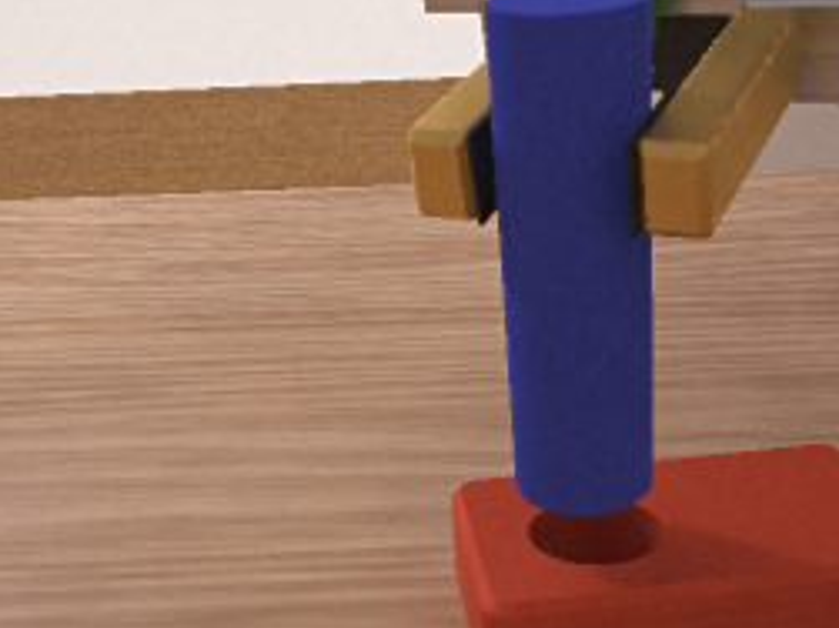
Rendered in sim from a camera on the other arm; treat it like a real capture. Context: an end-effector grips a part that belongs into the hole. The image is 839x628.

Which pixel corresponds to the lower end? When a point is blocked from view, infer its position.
[584, 478]
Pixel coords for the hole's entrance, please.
[596, 530]
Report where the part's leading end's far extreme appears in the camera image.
[584, 444]
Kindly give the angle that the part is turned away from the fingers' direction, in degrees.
82
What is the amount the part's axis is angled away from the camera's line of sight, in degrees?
59
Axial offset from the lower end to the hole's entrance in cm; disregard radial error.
1.02 cm
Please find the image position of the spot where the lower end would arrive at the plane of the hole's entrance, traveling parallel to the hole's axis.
[584, 534]
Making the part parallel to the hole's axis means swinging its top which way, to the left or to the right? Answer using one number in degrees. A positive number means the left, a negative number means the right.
-1
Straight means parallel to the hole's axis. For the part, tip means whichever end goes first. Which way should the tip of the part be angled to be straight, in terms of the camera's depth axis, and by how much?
Toward the camera, 4°
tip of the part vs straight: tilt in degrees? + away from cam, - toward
+4°
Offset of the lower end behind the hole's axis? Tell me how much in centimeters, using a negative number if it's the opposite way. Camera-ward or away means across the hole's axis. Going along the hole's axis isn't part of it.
-0.13
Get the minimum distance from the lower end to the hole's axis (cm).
0.22
